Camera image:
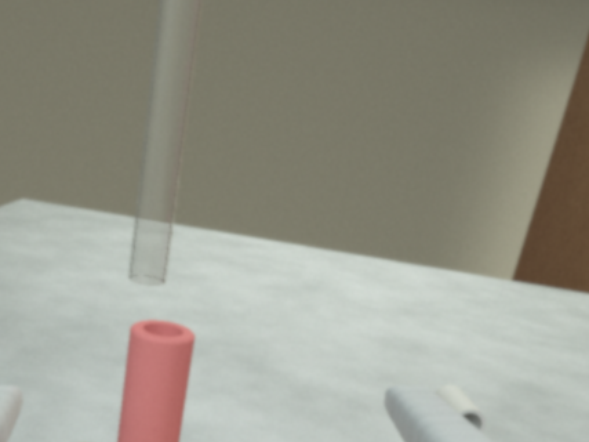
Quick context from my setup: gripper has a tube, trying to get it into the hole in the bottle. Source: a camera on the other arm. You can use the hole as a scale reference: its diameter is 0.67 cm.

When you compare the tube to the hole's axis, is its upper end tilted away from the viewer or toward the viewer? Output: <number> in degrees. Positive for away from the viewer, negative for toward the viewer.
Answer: 0
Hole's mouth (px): x=163, y=329
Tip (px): x=147, y=280
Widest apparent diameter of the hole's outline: 40 px
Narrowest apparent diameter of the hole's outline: 13 px
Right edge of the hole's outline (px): x=183, y=332
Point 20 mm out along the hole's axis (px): x=179, y=207
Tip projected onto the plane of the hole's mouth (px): x=141, y=327
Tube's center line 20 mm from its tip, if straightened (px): x=162, y=150
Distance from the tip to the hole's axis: 4 mm
